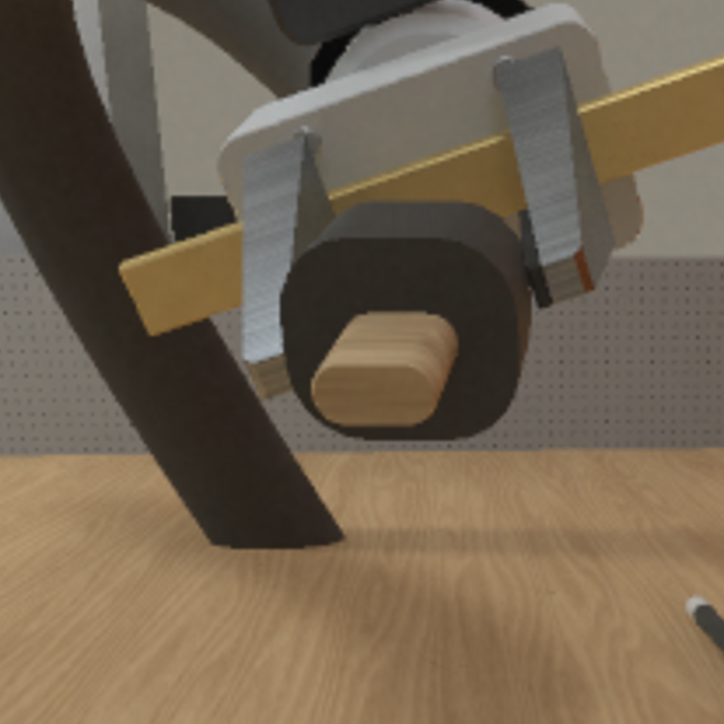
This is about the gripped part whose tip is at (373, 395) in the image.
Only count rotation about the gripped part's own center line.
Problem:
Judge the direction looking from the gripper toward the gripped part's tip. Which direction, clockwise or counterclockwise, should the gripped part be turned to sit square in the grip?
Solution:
clockwise
